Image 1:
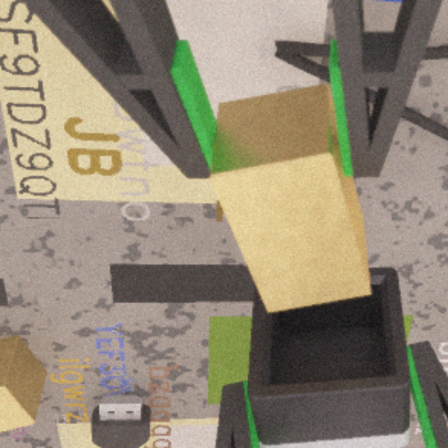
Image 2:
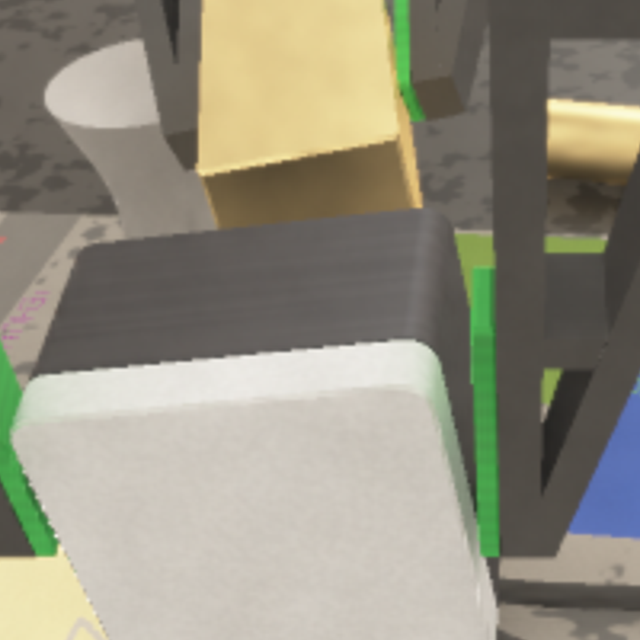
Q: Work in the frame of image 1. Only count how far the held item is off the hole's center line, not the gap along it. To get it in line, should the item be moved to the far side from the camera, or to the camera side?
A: To the far side from the camera, 0.8 mm.
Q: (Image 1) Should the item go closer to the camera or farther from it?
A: Farther
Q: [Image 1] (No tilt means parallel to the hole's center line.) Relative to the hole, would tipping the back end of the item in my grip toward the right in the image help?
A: Yes
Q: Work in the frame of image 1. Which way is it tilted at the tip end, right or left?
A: right
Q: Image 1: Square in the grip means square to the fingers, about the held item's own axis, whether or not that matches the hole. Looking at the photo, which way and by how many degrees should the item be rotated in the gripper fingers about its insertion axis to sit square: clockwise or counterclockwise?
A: clockwise, 6°
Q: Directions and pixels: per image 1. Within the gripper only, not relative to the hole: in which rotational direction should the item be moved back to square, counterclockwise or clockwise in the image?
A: Clockwise
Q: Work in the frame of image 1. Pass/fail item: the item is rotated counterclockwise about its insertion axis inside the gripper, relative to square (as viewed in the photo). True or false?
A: True
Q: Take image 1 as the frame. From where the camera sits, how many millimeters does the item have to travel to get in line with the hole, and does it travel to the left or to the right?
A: 0.7 mm, to the right
